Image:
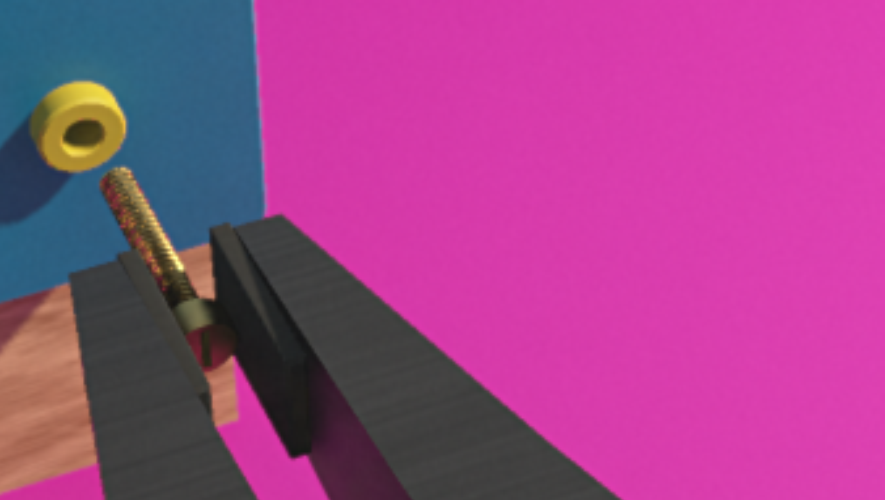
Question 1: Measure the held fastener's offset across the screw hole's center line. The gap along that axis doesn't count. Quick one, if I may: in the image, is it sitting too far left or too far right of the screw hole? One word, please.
right
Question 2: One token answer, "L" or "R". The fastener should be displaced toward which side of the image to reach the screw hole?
L
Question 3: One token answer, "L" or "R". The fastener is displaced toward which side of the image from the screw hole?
R
